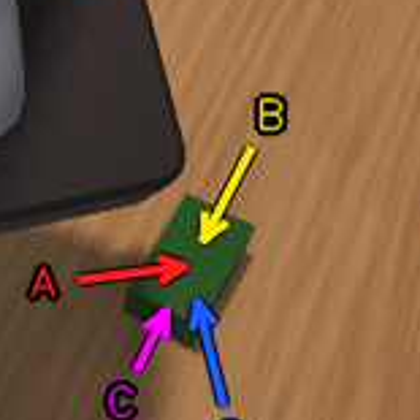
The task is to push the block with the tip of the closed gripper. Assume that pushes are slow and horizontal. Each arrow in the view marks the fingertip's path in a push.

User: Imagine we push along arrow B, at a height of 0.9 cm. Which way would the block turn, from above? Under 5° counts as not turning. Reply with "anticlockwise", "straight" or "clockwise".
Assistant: straight
